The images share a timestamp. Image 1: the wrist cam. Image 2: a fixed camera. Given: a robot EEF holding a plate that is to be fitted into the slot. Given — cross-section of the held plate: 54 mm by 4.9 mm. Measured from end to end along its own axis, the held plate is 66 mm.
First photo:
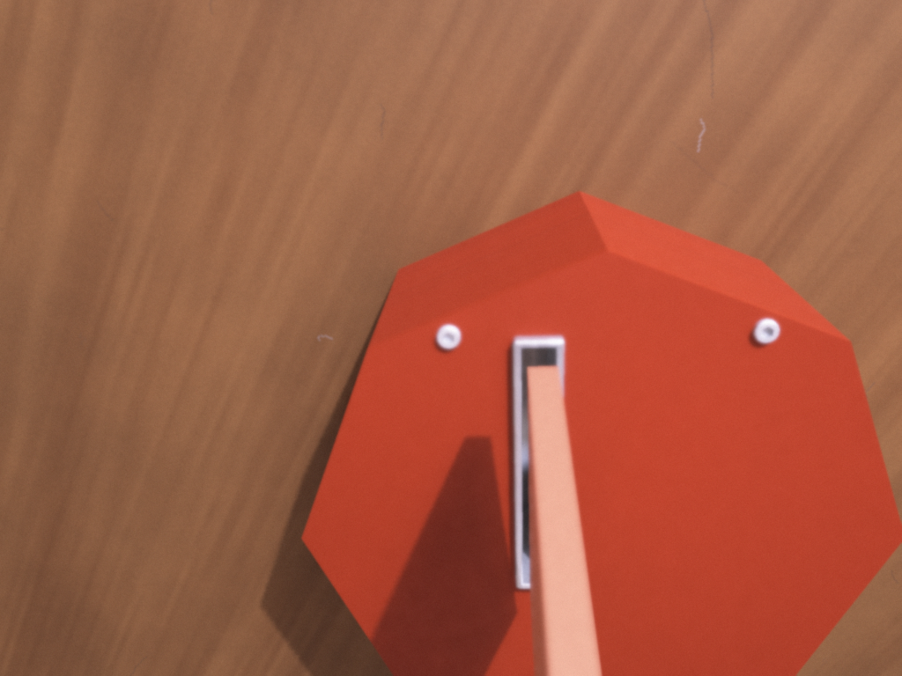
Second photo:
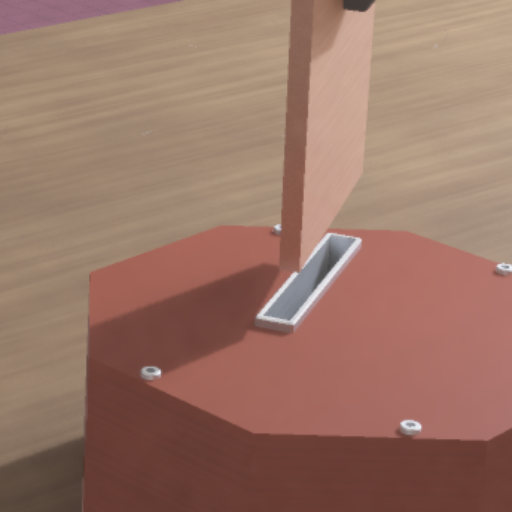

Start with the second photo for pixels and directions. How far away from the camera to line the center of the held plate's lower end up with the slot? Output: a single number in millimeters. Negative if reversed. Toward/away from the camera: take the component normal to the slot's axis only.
-5

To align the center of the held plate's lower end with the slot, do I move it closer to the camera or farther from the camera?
Closer

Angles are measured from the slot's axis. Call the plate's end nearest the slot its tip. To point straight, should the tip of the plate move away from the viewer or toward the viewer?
toward

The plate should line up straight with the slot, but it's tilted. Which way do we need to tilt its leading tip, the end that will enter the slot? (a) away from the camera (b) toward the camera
b

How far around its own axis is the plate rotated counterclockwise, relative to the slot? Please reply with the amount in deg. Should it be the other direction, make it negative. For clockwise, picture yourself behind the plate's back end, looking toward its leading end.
1
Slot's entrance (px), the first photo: (538, 475)
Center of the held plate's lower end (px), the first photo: (542, 491)
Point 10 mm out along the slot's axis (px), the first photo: (541, 507)
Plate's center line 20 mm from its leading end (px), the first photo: (550, 581)
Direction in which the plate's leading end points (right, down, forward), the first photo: [0.05, -0.51, 0.86]
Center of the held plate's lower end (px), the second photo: (322, 219)
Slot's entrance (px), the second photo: (311, 275)
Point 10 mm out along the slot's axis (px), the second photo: (315, 236)
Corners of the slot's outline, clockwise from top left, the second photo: (330, 234), (355, 238), (289, 320), (262, 315)
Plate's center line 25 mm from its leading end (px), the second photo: (328, 124)
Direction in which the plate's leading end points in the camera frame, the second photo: [0.03, 0.82, 0.57]
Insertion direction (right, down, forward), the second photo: [-0.02, 0.88, 0.47]
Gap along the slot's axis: 12 mm
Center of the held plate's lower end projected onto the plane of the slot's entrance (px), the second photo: (317, 267)
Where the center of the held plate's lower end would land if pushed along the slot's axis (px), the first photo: (538, 453)

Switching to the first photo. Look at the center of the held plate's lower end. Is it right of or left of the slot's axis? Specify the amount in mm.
1 mm right

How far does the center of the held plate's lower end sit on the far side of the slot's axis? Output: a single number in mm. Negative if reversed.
-5

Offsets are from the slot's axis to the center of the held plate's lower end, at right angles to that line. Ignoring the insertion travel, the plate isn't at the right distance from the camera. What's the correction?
Move it farther from the camera.
